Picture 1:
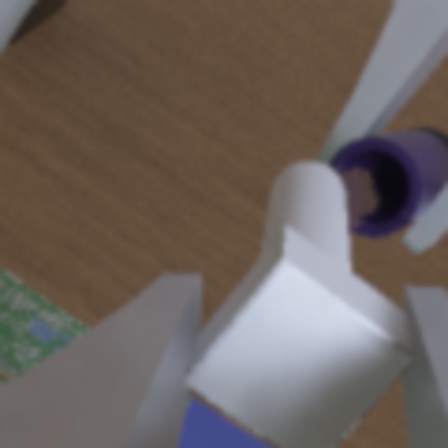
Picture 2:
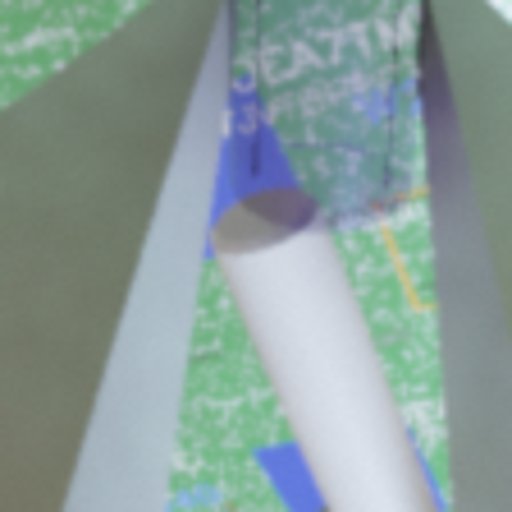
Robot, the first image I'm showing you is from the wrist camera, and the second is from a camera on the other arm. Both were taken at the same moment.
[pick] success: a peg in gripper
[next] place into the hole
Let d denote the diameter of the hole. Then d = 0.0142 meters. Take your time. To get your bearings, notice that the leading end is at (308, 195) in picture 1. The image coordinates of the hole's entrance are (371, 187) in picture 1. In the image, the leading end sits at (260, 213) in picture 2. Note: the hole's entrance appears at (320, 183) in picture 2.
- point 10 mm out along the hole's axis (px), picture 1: (356, 193)
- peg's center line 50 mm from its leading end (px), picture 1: (302, 296)
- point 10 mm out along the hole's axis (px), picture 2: (318, 259)
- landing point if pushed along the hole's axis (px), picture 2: (261, 147)
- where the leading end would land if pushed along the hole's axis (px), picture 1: (323, 190)
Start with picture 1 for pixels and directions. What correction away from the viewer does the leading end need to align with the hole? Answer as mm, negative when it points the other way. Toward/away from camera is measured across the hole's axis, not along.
-9.3
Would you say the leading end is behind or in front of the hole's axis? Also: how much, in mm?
behind, 9.3 mm
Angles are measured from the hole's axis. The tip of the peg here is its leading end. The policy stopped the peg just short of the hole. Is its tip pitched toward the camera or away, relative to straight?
Its tip is pitched away from the camera.
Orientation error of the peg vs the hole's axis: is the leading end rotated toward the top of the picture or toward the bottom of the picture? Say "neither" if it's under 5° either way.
up
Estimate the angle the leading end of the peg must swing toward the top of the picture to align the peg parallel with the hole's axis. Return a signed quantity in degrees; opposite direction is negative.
-15.2
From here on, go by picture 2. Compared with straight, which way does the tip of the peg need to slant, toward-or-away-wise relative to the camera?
Toward the camera
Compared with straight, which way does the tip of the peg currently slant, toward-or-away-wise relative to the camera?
Away from the camera
